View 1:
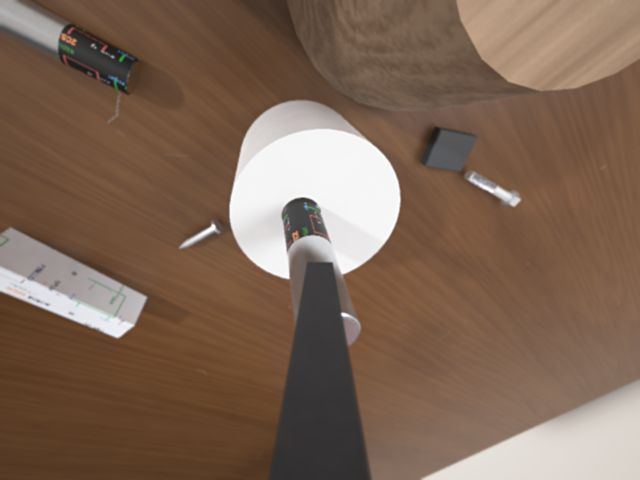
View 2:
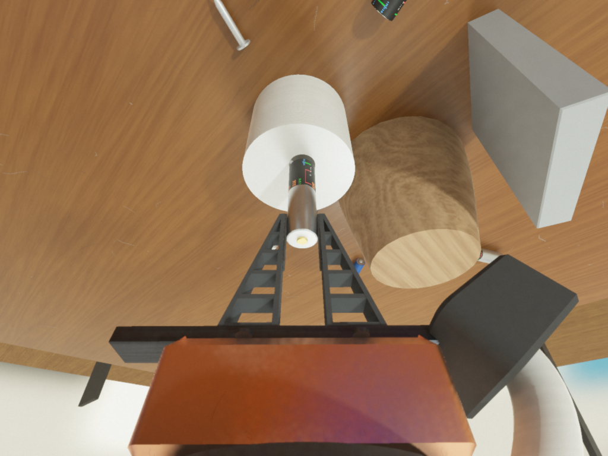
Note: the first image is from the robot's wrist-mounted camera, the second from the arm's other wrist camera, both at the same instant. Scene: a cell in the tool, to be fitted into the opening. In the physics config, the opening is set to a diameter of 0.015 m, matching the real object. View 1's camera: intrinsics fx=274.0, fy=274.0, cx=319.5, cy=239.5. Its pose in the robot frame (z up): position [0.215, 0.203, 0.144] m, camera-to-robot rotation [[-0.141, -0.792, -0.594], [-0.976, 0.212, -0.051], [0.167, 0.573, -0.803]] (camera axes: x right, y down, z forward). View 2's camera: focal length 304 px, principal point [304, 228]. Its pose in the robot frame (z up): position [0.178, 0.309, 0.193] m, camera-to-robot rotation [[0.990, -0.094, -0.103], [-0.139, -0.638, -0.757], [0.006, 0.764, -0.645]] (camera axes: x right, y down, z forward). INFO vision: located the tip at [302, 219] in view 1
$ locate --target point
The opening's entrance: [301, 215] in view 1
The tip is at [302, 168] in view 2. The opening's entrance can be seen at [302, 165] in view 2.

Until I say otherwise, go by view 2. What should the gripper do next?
It's lined up and straight, so push it straight in.
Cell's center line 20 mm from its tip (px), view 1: [310, 252]
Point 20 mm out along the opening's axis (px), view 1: [308, 246]
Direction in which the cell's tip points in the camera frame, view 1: [-0.17, -0.57, 0.80]
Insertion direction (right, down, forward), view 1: [-0.17, -0.57, 0.80]
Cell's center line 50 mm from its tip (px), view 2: [302, 239]
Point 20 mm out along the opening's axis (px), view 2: [302, 189]
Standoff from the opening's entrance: 3.0 mm
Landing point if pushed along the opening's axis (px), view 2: [302, 165]
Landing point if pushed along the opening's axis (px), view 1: [301, 215]
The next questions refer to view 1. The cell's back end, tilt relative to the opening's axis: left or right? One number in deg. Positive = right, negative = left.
0
